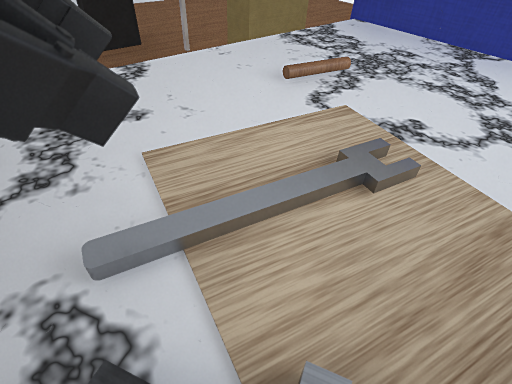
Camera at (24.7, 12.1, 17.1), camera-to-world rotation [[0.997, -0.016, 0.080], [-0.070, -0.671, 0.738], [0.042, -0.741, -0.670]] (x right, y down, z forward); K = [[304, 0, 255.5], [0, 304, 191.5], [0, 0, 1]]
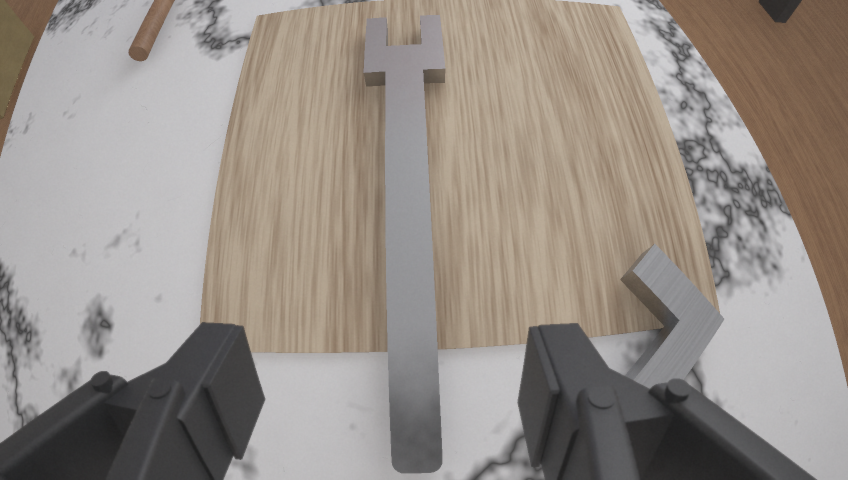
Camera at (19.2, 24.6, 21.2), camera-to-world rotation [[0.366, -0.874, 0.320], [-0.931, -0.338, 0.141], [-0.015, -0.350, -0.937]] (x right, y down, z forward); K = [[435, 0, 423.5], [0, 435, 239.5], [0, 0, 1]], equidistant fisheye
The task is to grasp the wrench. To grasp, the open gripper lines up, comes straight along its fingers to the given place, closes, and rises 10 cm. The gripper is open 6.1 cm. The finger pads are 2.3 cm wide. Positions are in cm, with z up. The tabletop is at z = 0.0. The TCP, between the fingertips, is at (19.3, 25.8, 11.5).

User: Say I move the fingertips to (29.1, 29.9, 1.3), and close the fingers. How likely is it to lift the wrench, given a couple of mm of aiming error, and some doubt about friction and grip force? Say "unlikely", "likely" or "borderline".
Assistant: likely

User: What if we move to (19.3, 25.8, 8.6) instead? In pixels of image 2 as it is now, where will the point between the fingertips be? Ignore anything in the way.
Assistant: (395, 375)

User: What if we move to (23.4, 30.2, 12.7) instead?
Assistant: (281, 134)
